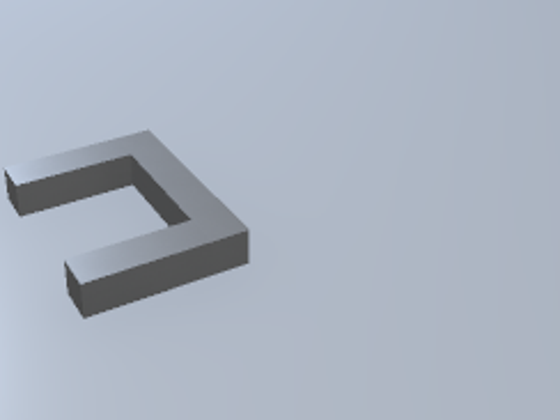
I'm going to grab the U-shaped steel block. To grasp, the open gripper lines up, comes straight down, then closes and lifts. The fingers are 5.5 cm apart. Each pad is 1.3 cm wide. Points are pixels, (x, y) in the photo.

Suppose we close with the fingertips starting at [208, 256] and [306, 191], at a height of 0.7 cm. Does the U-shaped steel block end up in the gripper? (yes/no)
no
